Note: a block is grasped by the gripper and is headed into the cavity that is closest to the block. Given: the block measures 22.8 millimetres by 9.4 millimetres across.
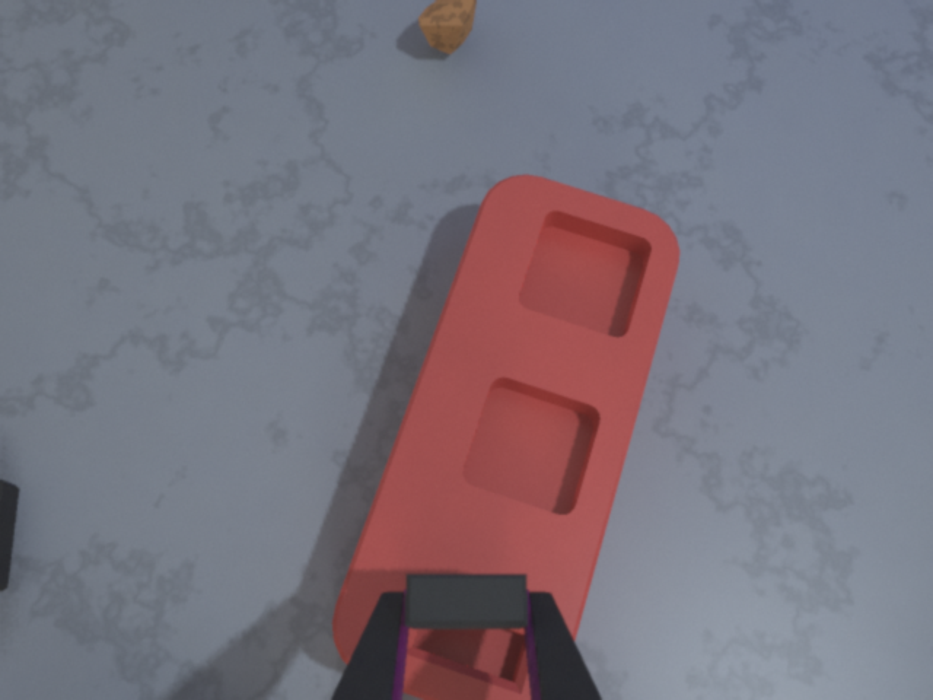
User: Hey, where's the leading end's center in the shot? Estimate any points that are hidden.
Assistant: (466, 606)

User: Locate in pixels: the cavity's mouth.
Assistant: (471, 641)

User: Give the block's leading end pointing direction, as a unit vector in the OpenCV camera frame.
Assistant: [0.00, 0.32, 0.95]

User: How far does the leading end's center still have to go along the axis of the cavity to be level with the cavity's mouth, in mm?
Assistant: Unclear from nearly end-on: probably 3 to 24 mm. A side view would help.

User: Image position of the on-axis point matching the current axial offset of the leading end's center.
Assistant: (472, 641)

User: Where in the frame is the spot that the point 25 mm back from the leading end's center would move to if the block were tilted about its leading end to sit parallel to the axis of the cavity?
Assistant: (472, 600)

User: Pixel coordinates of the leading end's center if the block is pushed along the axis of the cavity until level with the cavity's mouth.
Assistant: (465, 607)

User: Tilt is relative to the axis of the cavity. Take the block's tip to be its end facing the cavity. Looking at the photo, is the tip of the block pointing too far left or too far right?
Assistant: It's pointing too far right.

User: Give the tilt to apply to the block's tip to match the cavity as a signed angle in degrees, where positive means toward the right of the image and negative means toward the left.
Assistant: -2°

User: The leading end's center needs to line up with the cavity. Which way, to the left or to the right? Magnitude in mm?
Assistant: Right, 1 mm

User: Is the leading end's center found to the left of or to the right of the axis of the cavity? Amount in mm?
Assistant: Left, 1 mm

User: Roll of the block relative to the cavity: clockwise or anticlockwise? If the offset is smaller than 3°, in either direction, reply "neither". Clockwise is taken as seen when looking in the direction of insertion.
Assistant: Anticlockwise

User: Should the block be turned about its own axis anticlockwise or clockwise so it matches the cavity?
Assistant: Clockwise

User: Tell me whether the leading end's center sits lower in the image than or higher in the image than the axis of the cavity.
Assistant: Higher

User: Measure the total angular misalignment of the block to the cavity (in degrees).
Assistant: 2°
